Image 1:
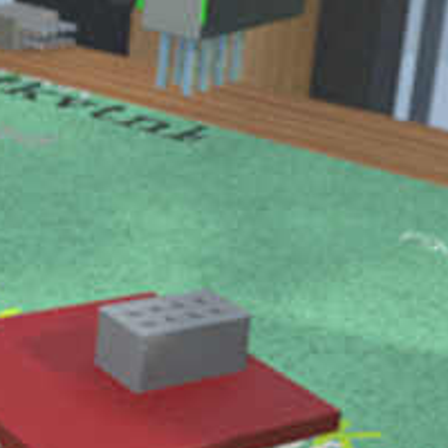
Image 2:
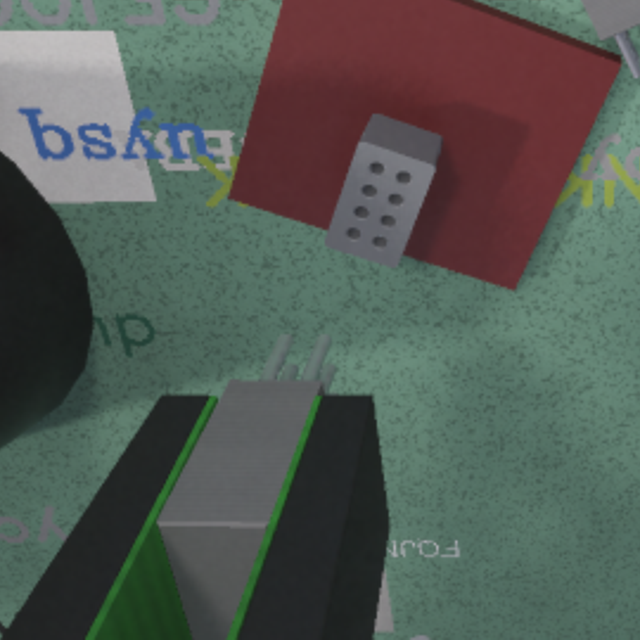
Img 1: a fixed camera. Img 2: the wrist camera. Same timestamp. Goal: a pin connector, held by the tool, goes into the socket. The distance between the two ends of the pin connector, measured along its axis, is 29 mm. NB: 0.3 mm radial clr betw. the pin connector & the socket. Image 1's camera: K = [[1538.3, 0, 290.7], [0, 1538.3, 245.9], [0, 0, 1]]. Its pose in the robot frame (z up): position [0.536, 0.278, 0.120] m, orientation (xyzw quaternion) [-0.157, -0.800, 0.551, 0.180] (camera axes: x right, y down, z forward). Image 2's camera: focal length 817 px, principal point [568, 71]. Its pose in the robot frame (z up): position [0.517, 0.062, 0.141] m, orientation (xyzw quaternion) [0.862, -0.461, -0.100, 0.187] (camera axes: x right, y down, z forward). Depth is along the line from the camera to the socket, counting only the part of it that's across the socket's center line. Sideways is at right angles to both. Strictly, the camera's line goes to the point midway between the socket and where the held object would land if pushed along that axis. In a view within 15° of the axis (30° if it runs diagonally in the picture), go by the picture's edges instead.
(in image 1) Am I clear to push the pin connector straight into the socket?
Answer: No. Turn the pin connector 22° clockwise, as seen from its back end. Then guide it straight in.

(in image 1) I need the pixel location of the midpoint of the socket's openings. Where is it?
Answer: [176, 311]

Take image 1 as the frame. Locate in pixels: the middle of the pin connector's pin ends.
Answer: [198, 83]

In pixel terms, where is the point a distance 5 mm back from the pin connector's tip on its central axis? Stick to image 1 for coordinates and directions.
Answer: [201, 55]

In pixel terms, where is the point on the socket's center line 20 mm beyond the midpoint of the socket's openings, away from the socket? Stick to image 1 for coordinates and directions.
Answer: [186, 206]

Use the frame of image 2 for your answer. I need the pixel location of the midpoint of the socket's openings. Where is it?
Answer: [378, 207]

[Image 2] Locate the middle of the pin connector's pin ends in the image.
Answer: [312, 383]

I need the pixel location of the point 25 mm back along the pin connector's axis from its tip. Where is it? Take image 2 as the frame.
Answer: [244, 558]

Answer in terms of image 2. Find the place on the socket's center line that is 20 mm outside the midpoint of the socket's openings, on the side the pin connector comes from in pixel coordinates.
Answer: [352, 277]

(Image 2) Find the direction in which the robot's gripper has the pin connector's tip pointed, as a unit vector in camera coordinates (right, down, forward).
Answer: [0.01, -0.41, 0.91]

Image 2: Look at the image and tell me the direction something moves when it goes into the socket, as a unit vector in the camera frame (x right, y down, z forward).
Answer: [0.00, -0.41, 0.91]

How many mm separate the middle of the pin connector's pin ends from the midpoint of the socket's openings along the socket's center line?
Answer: 42.4 mm

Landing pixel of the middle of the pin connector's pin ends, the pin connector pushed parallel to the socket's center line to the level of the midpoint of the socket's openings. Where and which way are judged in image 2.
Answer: [378, 207]

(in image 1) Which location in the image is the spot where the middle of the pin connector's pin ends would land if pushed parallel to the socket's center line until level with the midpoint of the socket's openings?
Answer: [176, 311]
